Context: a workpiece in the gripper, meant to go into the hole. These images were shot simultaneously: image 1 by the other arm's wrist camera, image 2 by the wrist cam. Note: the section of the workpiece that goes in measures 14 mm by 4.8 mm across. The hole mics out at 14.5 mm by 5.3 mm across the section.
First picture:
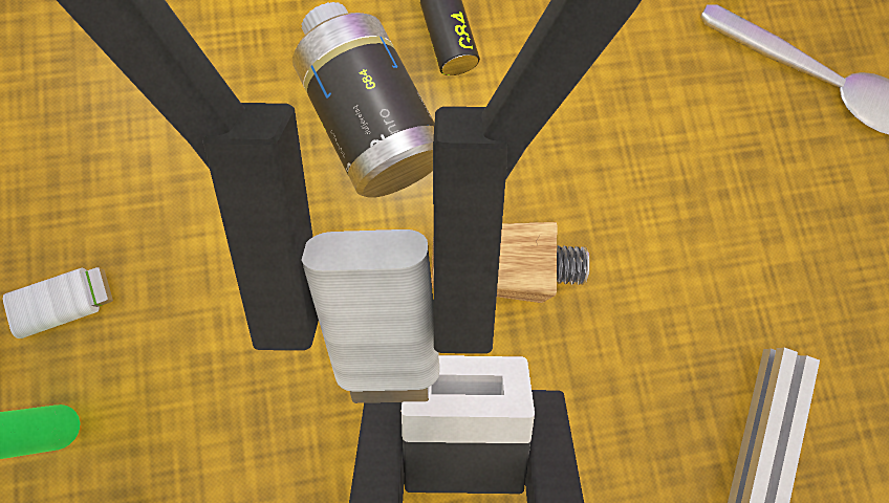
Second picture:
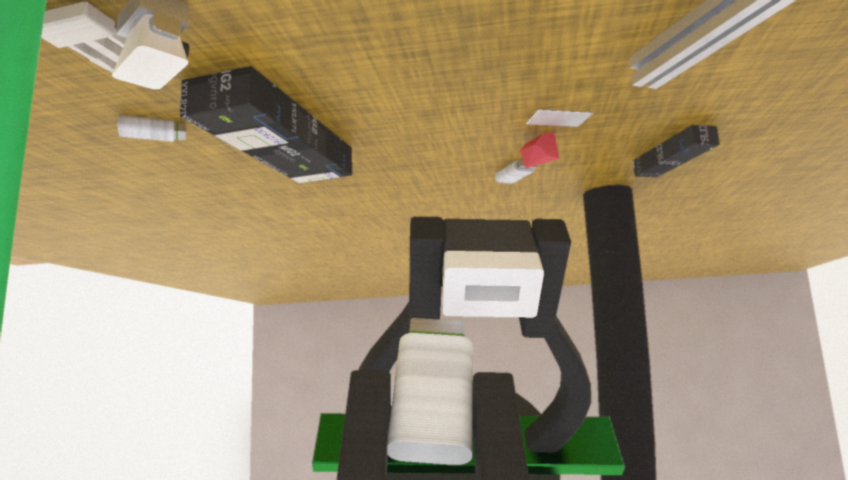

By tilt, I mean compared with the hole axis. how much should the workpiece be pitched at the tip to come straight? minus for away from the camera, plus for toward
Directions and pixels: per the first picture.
+7.8°
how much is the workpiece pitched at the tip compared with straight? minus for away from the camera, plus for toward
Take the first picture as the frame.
-7.8°
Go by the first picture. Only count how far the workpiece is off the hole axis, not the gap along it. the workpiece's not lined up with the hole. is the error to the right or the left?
to the left
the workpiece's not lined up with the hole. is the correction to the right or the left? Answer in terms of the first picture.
to the right
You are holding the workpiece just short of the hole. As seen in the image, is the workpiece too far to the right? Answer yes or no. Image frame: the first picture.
No
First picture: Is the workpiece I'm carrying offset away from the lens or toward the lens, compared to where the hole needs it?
It's offset toward the lens.
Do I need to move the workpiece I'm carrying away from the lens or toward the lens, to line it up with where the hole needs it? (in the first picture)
I need to move it away from the lens.
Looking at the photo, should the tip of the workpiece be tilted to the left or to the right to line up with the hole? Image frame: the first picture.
To the left.
